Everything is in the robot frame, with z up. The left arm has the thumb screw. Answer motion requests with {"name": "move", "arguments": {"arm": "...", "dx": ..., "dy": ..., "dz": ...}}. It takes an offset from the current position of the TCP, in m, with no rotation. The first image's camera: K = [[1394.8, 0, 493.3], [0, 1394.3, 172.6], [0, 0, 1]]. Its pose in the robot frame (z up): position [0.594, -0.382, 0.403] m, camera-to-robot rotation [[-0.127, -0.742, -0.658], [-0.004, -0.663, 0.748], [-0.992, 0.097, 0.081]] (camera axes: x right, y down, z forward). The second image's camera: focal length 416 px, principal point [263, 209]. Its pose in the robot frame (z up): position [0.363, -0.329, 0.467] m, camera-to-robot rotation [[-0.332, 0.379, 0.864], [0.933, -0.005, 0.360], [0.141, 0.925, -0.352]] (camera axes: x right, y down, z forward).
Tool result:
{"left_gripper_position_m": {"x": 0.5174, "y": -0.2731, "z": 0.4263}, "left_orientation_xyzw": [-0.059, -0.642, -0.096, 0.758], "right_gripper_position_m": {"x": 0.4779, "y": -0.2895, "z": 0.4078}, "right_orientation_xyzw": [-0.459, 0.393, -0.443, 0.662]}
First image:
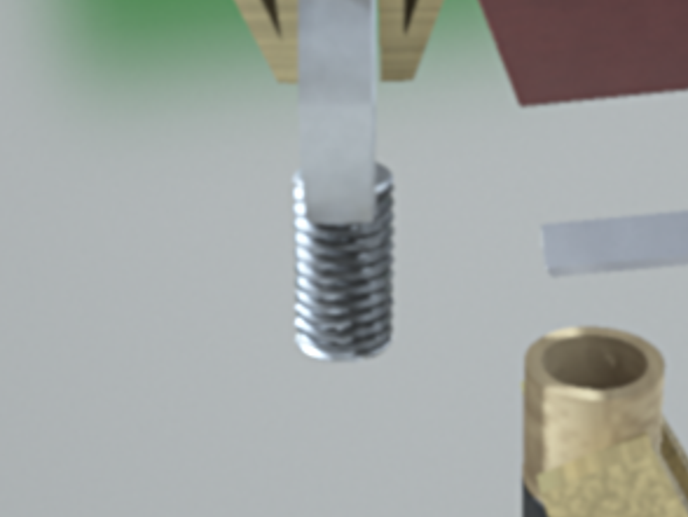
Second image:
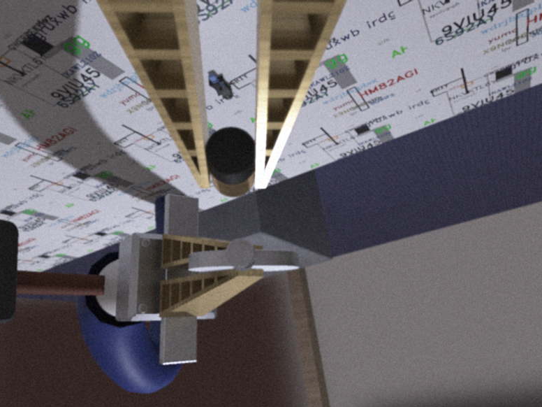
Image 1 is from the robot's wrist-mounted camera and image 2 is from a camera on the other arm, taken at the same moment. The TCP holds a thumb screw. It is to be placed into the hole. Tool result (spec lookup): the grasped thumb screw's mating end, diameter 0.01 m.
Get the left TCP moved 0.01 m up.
{"name": "move", "arguments": {"arm": "left", "dx": 0.0000, "dy": 0.0000, "dz": 0.0100}}

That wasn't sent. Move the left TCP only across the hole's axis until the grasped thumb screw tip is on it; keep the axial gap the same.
{"name": "move", "arguments": {"arm": "left", "dx": -0.0034, "dy": -0.0002, "dz": -0.0254}}
